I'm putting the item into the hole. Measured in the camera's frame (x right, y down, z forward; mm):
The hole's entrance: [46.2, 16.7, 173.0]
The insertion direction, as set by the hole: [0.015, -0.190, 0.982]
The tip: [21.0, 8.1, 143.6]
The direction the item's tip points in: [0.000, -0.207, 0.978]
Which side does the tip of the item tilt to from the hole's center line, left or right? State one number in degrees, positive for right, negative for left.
-0.9
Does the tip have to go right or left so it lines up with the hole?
right
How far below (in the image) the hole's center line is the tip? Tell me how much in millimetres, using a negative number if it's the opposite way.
-14.1
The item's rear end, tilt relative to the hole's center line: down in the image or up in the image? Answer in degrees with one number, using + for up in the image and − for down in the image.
-1.0
